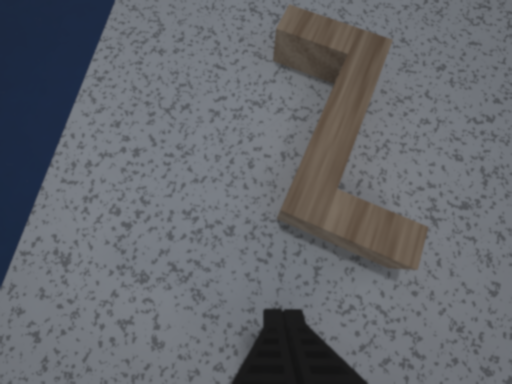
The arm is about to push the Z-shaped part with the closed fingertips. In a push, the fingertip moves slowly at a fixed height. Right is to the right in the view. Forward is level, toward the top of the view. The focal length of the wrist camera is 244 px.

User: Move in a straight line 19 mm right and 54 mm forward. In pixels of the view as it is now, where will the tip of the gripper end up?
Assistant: (318, 199)

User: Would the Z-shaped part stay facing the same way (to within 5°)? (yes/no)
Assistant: yes
